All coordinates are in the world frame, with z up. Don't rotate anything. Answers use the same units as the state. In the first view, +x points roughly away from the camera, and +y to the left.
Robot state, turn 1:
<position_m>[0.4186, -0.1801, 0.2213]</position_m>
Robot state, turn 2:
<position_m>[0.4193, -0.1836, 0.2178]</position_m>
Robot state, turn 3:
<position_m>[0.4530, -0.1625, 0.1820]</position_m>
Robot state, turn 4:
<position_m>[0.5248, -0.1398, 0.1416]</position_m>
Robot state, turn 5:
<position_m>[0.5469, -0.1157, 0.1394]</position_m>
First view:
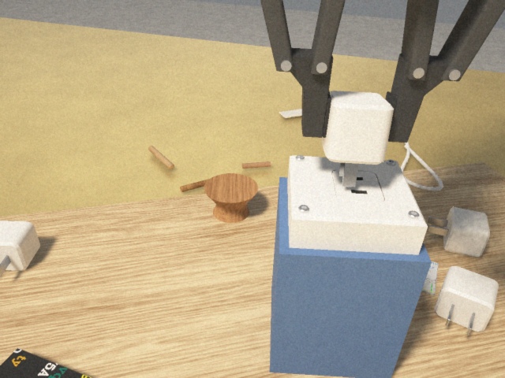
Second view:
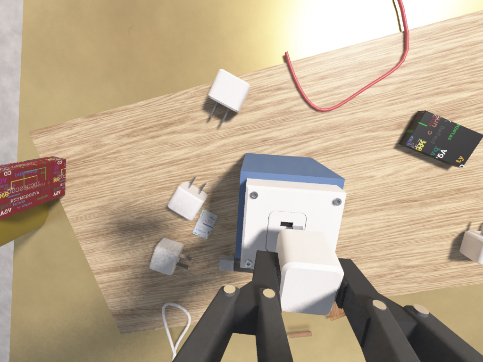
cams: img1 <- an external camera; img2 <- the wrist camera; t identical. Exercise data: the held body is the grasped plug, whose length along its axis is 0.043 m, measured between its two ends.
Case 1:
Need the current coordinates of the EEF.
[0.5469, -0.1157, 0.1394]
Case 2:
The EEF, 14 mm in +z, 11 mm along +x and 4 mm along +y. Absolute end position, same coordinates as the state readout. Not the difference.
[0.5579, -0.1117, 0.1534]
